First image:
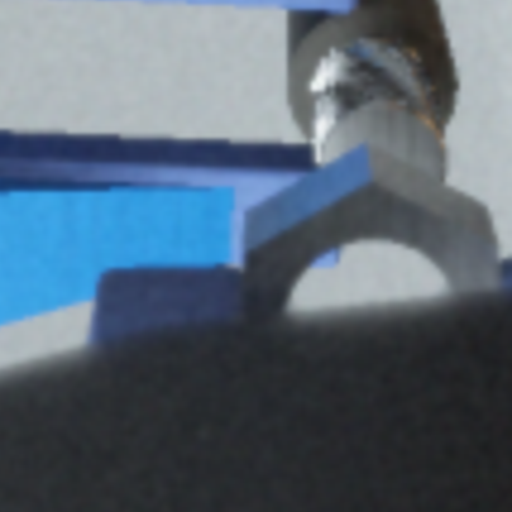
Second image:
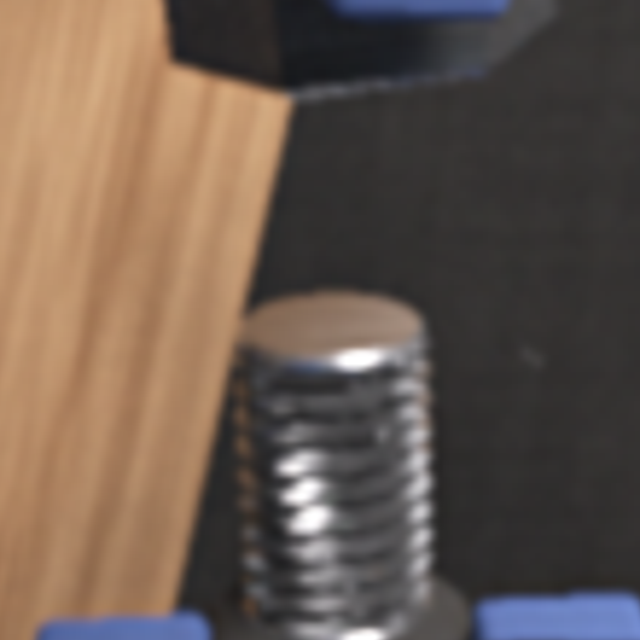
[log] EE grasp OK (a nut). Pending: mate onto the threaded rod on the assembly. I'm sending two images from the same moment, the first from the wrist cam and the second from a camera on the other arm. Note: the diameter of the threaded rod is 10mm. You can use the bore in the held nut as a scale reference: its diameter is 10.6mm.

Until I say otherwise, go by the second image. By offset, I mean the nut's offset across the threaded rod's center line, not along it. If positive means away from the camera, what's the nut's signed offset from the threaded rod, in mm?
-1.6 mm
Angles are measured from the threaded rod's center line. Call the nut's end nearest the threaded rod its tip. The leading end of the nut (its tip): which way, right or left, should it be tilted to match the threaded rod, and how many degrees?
Left, 4°
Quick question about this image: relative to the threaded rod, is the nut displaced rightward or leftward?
It's displaced rightward.
